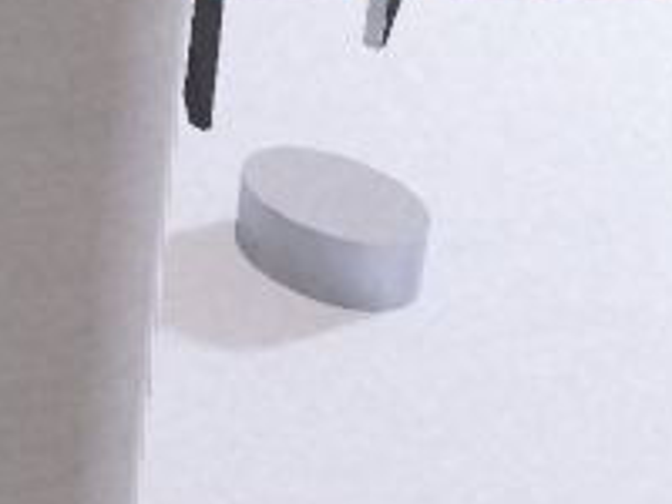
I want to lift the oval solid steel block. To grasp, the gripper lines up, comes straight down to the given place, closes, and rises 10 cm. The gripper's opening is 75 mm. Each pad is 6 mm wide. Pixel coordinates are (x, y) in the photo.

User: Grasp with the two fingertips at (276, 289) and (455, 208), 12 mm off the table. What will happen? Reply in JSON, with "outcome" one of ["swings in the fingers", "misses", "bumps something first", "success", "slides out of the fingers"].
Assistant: {"outcome": "success"}
